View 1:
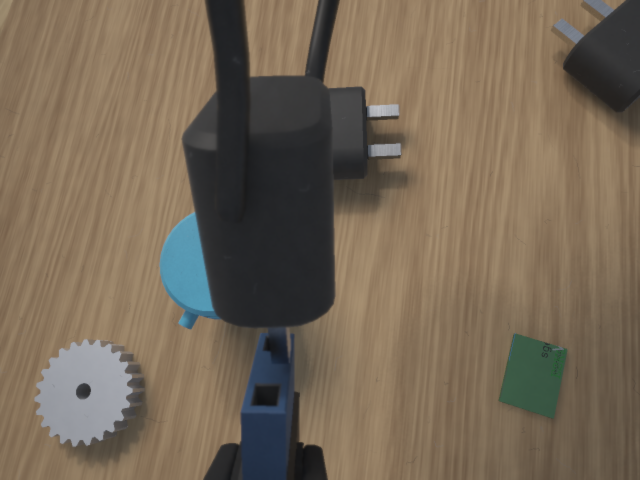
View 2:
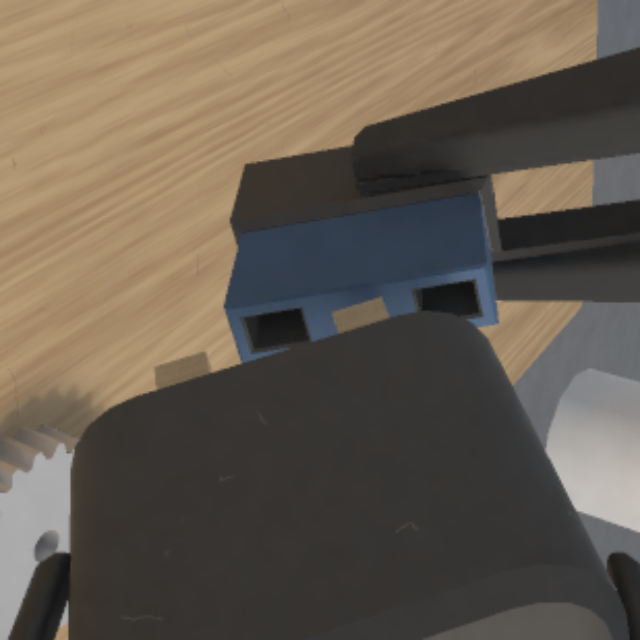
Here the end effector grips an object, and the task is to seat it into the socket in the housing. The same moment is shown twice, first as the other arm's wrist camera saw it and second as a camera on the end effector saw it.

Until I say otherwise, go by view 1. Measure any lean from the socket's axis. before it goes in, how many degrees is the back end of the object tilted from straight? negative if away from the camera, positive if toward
+13°

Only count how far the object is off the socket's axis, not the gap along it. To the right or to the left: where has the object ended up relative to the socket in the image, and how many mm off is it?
To the right, 3.2 mm

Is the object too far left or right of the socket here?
right

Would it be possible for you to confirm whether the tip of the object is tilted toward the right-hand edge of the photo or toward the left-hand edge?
It is tilted toward the right-hand edge.

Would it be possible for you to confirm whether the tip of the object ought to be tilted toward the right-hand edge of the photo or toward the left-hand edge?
It ought to be tilted toward the left-hand edge.

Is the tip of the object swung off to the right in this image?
Yes.

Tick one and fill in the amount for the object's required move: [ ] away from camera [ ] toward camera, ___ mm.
Toward camera, 10.1 mm

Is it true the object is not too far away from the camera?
No

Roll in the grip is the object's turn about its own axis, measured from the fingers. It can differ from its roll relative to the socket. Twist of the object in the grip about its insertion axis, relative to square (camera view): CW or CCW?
CCW
